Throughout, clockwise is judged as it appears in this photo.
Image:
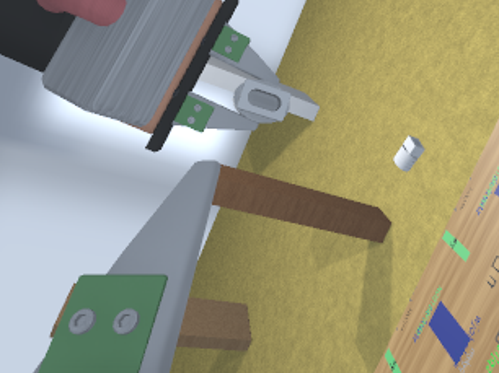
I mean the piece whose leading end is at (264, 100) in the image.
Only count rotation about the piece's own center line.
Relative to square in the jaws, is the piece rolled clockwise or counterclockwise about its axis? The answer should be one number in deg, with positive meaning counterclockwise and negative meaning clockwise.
8
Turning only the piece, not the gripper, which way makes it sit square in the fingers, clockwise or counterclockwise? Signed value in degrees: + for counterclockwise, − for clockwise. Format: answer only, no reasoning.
-8
